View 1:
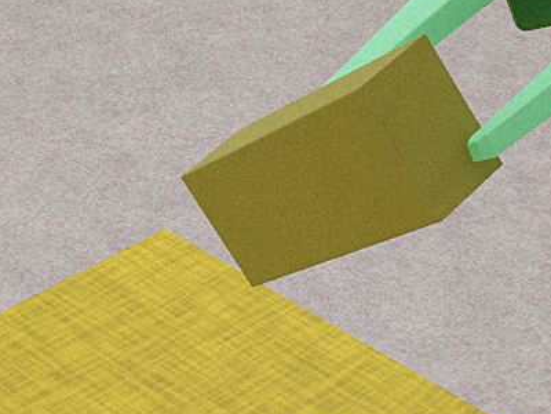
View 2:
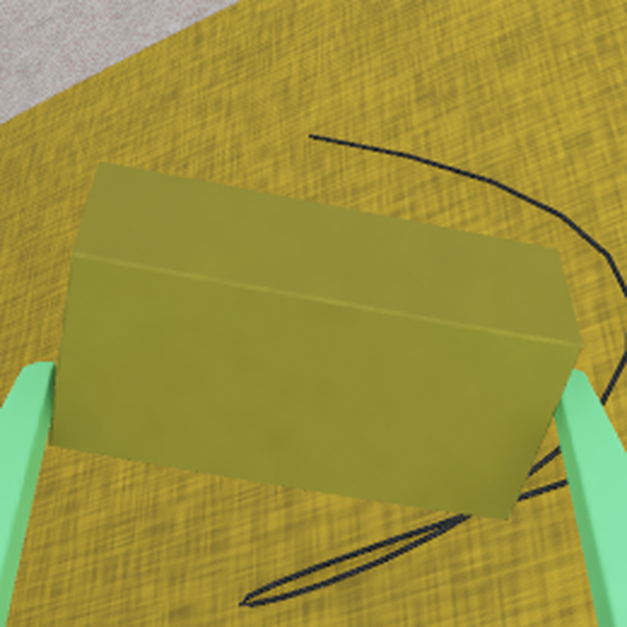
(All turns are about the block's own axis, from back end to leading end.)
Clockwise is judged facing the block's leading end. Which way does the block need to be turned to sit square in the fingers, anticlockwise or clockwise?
Clockwise
